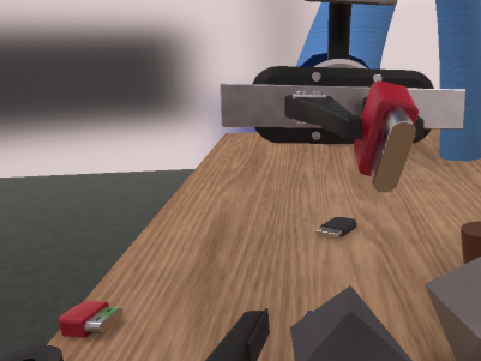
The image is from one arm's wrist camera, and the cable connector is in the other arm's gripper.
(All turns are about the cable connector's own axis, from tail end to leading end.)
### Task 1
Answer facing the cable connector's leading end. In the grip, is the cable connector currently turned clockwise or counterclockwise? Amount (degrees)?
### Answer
12 deg clockwise
